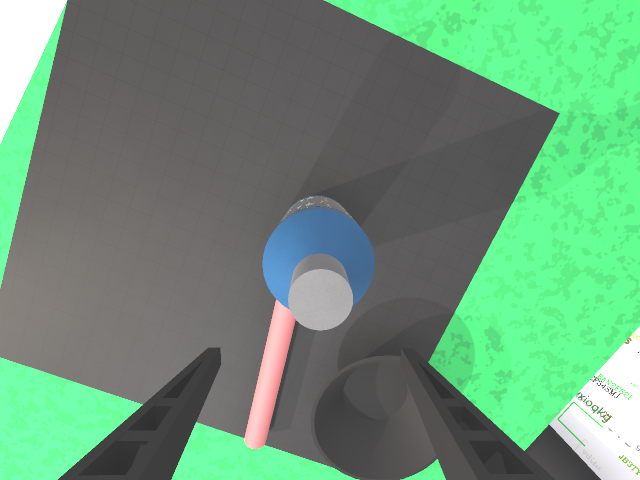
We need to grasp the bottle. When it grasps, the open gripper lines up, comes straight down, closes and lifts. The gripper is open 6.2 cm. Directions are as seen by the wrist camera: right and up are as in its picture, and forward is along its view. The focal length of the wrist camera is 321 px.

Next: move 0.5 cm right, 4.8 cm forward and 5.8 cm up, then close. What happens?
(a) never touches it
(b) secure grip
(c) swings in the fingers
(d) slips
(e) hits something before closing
a

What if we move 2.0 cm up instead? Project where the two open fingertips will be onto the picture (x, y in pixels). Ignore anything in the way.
(220, 297) and (400, 299)

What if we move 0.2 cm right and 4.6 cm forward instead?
(253, 321) and (380, 322)

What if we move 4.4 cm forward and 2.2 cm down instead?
(249, 369) and (377, 369)
